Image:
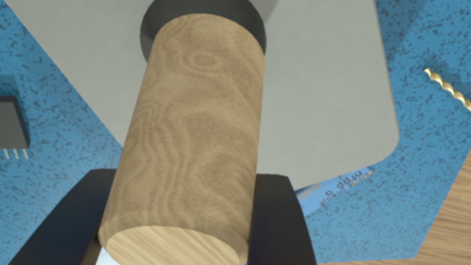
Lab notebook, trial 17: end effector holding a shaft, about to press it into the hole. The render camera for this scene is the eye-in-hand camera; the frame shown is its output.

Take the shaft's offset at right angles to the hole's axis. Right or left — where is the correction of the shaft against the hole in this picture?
Left
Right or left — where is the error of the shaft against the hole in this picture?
Right
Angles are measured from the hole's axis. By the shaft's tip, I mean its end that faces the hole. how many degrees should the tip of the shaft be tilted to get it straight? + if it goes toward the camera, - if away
-11°
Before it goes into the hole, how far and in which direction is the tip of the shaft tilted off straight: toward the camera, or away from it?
11° toward the camera
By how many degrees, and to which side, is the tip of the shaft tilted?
9° to the right
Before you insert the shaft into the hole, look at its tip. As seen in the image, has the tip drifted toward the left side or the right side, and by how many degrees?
The right side, 9 degrees
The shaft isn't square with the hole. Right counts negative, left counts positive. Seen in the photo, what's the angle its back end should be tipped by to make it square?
-9°
